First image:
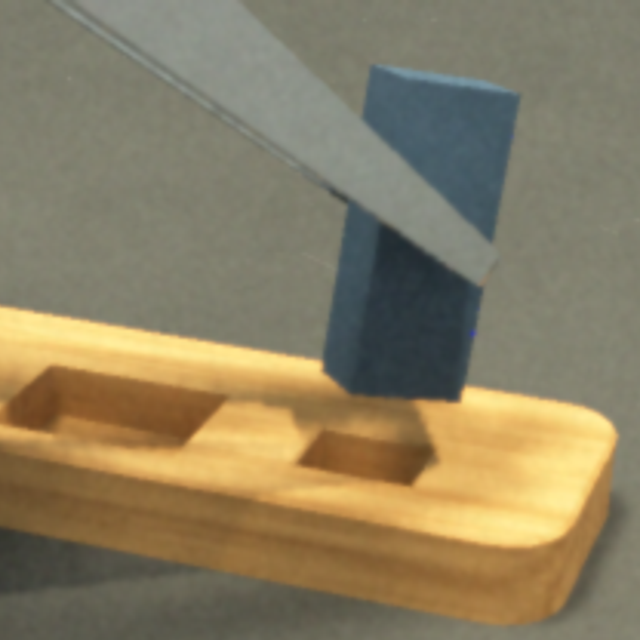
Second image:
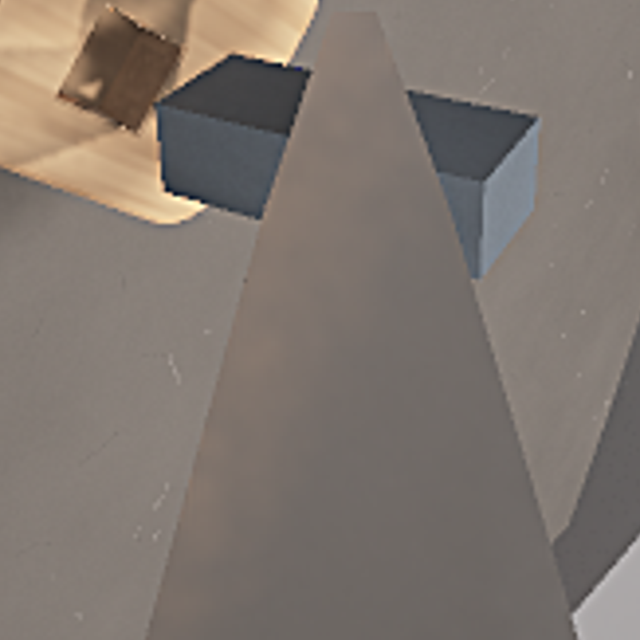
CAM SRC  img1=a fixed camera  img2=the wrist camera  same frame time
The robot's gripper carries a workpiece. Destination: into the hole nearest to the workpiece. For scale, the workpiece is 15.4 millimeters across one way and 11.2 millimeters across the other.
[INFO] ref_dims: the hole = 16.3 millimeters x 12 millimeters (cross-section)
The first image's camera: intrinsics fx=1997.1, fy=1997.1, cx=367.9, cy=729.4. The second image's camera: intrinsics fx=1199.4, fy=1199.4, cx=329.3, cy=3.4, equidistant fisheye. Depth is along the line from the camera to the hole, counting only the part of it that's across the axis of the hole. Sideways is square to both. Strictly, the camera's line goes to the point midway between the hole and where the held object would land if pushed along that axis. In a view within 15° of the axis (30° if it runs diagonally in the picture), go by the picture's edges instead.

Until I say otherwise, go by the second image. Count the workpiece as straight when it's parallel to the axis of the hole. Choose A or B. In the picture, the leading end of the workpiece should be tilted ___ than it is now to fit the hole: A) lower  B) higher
B

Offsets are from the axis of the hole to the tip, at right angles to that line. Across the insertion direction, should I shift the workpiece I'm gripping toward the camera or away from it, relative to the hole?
I should shift it toward the camera.

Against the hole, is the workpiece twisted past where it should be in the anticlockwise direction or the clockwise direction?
anticlockwise

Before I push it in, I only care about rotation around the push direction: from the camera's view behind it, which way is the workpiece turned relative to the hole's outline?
Counterclockwise

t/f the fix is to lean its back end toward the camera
true

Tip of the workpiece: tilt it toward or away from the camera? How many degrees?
Away, 3°

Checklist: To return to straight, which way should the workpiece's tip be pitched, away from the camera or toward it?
The tip should be pitched 3° away from the camera.
